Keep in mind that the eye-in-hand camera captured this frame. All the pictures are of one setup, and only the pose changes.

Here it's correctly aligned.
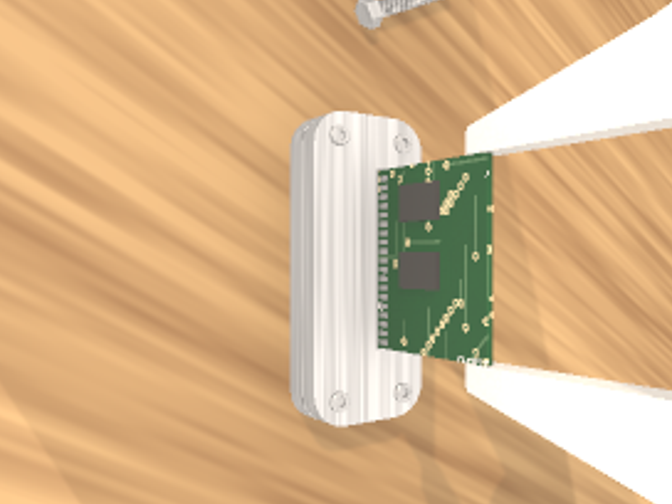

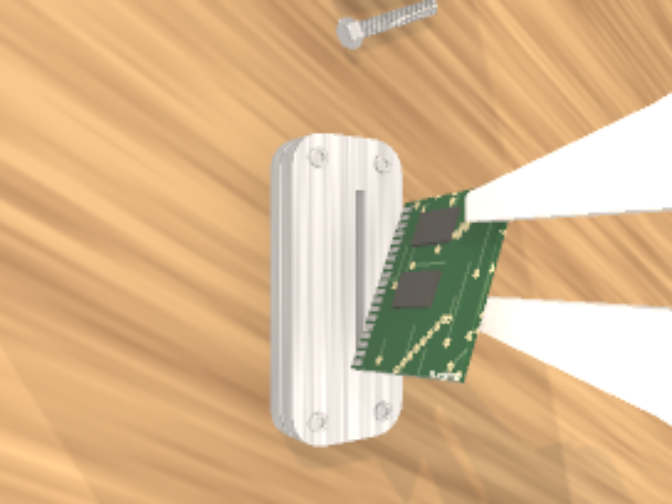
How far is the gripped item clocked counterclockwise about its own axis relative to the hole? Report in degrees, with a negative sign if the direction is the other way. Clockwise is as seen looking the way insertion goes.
-23
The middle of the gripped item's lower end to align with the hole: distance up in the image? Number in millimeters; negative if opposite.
+0.8
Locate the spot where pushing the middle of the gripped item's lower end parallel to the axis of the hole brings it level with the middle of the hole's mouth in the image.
(371, 283)
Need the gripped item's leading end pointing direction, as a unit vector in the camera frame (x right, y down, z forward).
[-0.67, 0.06, 0.74]
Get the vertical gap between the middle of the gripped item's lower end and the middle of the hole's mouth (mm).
3.9 mm

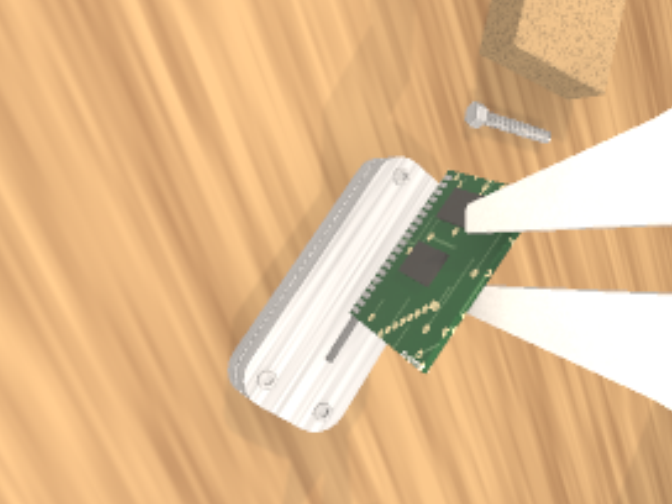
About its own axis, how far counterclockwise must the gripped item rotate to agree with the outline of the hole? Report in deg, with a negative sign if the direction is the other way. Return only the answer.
-2
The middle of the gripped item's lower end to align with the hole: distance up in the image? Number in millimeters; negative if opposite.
-12.3
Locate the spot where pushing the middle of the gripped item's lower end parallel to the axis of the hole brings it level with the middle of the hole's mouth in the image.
(375, 238)
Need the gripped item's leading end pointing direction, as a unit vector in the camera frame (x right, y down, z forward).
[-0.53, -0.22, 0.82]
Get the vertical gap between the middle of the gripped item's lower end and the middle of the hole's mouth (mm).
12.7 mm

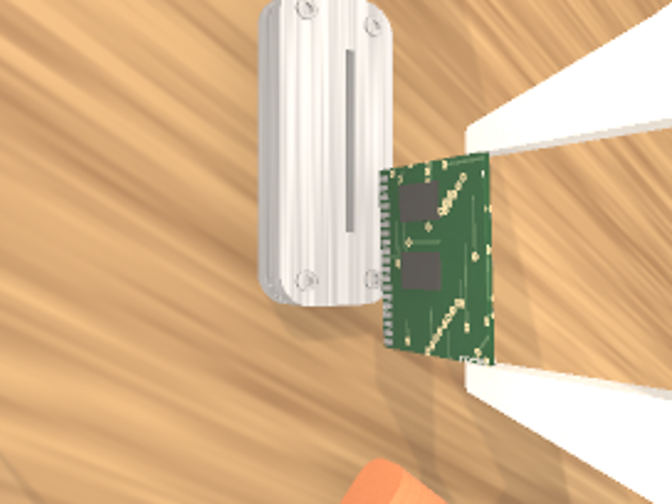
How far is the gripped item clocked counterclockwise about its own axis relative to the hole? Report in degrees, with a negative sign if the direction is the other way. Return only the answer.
+2
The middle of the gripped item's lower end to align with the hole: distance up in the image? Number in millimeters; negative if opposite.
+26.6
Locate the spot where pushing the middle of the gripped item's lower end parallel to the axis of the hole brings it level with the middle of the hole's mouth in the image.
(378, 259)
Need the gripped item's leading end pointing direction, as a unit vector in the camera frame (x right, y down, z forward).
[-0.65, 0.00, 0.76]
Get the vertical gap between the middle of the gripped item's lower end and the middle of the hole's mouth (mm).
2.1 mm

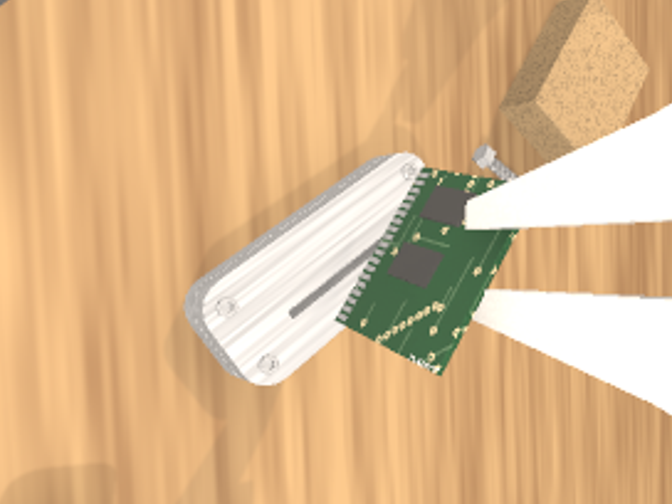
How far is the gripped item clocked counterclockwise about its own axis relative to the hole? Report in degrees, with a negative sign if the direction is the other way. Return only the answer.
+27
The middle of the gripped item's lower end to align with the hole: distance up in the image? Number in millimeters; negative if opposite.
-5.0
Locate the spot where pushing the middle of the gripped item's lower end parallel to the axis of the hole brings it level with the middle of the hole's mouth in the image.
(344, 243)
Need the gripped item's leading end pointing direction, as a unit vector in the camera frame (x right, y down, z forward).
[-0.66, -0.19, 0.72]
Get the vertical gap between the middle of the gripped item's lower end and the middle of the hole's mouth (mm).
16.5 mm

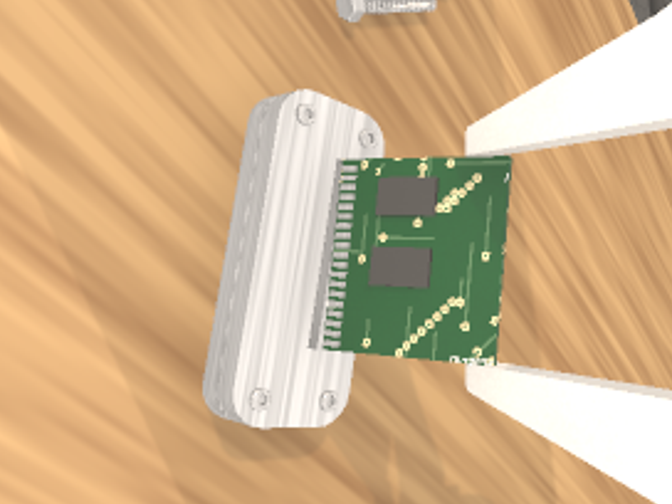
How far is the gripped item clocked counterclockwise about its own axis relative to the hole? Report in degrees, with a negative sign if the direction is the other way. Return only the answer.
+2
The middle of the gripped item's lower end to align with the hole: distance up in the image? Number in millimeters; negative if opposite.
+0.2
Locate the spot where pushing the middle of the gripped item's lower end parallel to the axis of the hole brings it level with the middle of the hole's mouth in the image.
(327, 253)
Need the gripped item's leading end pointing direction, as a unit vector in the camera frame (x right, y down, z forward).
[-0.93, -0.03, 0.36]
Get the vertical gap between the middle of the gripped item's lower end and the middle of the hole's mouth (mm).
2.4 mm

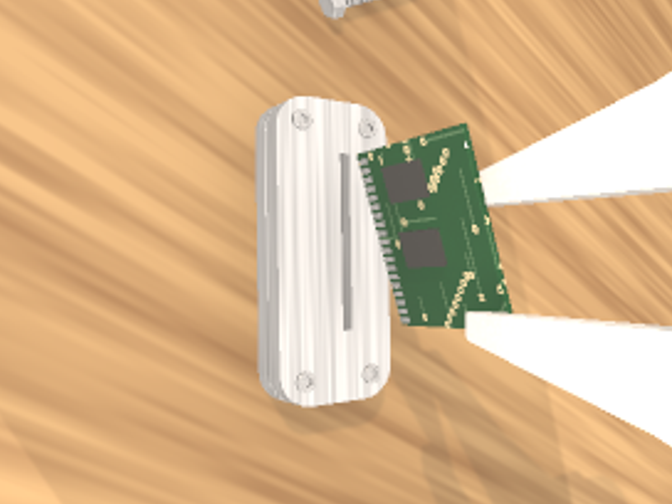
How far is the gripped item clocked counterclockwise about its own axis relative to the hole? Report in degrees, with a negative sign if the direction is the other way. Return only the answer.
+16
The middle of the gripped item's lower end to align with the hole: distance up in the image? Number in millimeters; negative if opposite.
+0.6
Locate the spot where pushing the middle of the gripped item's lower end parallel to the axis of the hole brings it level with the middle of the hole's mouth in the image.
(365, 242)
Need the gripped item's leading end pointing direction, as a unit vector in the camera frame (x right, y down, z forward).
[-0.66, 0.04, 0.75]
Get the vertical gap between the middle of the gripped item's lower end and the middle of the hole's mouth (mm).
7.2 mm

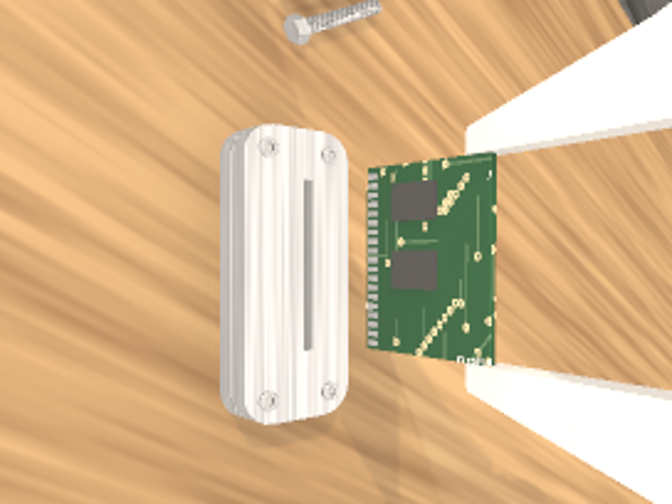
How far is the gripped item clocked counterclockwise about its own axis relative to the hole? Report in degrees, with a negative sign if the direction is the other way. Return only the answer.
0
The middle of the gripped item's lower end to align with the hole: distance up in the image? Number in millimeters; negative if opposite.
-1.5
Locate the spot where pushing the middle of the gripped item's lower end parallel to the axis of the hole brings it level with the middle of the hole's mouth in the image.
(320, 258)
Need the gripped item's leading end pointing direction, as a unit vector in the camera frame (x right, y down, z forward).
[-0.74, 0.00, 0.67]
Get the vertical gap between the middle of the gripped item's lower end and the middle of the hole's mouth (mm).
19.3 mm
